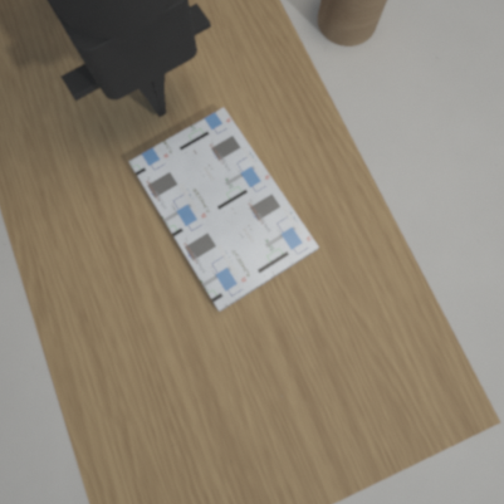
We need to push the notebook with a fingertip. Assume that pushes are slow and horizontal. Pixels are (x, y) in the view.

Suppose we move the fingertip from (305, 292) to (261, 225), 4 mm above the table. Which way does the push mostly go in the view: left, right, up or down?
up

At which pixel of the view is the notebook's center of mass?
(221, 205)

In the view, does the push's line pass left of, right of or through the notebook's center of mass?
Right of it

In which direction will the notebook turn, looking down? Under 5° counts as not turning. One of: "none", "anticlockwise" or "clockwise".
anticlockwise
